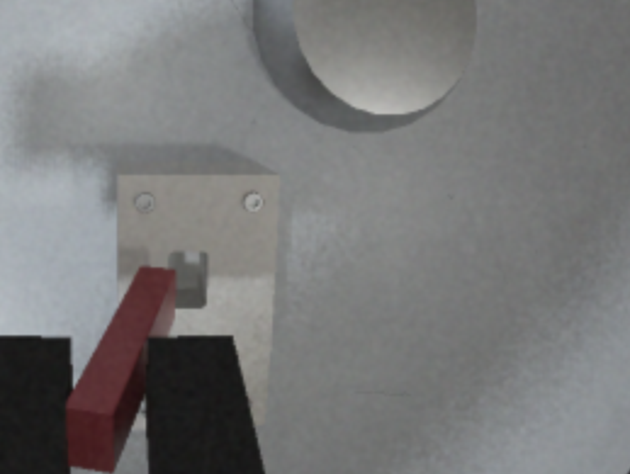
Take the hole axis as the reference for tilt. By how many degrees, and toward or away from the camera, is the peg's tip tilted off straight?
6 degrees, toward the camera.
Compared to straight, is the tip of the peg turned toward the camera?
Yes
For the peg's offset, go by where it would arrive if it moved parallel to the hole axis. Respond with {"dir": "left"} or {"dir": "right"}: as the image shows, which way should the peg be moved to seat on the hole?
{"dir": "right"}
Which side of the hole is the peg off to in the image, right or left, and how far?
Left, 6.5 mm
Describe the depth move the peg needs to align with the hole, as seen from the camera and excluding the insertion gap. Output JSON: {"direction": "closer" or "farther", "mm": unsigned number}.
{"direction": "farther", "mm": 2.0}
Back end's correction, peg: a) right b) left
a
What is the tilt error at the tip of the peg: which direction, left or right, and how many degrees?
Right, 18°
